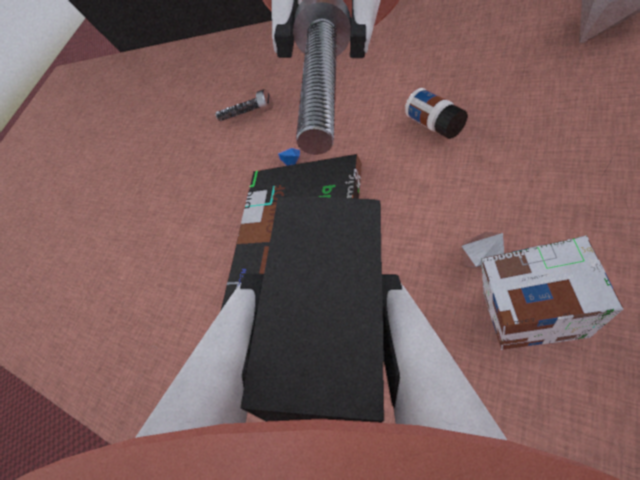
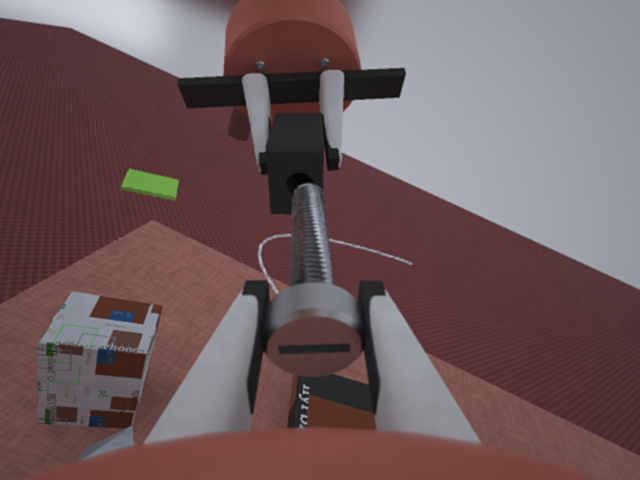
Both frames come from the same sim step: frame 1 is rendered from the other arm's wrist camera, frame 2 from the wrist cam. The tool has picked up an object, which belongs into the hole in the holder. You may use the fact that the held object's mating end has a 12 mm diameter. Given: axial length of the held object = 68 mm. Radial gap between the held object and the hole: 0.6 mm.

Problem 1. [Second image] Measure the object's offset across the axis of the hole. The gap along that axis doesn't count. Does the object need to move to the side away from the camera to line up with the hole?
Yes

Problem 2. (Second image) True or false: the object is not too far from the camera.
True

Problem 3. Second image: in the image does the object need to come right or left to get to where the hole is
left

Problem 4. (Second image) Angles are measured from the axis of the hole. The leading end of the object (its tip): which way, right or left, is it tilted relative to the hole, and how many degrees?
Left, 2°

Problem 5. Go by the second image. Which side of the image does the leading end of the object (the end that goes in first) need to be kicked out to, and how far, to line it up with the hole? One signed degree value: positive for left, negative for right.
-2°

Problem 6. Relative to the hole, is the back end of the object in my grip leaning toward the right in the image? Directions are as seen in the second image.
Yes
